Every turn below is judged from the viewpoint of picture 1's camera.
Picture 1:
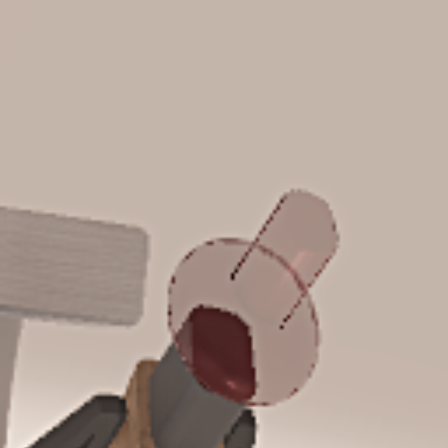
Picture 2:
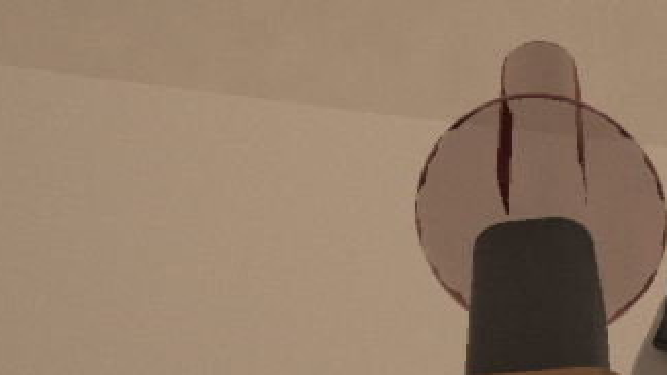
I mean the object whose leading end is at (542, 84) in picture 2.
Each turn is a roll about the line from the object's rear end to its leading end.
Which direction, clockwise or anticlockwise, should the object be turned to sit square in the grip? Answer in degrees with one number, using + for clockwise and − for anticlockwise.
-8
